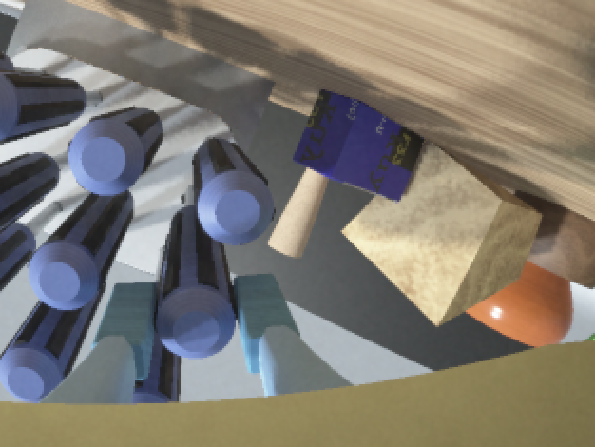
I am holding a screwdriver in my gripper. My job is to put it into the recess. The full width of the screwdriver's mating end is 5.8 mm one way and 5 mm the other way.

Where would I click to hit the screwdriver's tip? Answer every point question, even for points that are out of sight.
(192, 190)
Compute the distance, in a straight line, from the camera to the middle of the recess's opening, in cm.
21.8 cm
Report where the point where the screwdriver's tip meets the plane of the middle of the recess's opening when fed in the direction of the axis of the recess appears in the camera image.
(192, 189)
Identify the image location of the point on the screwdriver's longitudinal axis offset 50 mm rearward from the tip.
(193, 219)
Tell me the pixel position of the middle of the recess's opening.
(188, 198)
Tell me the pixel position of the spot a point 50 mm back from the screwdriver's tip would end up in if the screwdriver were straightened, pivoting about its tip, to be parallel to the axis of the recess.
(193, 219)
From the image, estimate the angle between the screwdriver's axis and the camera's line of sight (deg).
11 degrees
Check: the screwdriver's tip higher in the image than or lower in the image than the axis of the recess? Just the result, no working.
higher
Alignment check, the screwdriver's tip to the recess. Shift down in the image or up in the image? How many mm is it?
down, 4.0 mm
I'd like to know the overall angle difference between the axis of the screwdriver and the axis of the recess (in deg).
0 degrees
